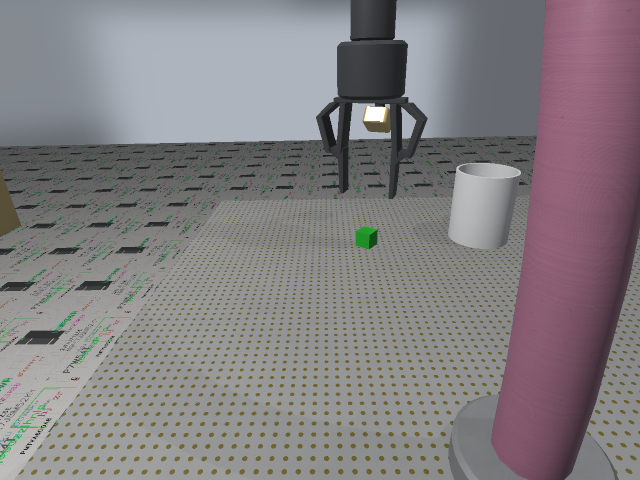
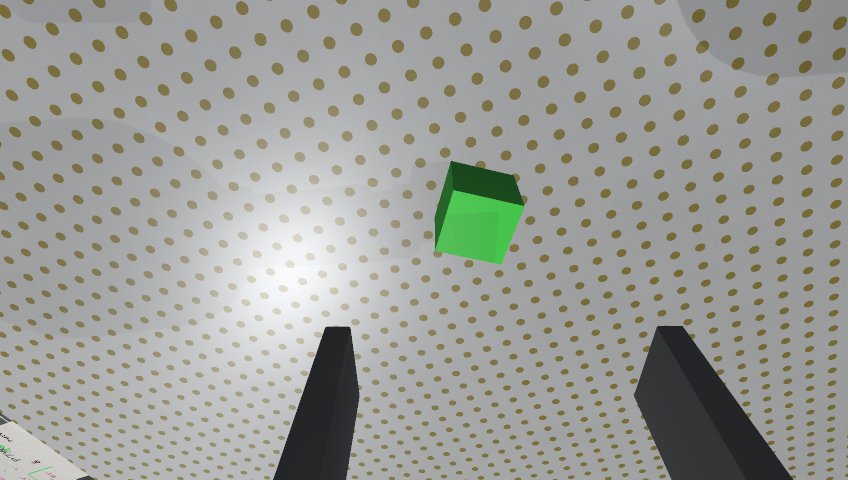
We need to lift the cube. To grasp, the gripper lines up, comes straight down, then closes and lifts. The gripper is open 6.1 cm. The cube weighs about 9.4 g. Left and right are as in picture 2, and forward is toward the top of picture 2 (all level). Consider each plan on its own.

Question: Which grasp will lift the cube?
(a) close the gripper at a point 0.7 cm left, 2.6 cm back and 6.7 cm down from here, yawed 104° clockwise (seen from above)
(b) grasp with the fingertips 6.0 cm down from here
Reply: (b)
